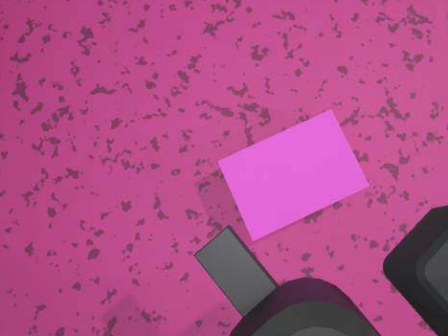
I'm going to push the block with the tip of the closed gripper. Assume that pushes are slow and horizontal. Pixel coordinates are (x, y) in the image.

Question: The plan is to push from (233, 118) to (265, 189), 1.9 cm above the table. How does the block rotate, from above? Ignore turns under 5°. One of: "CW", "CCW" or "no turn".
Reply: CCW
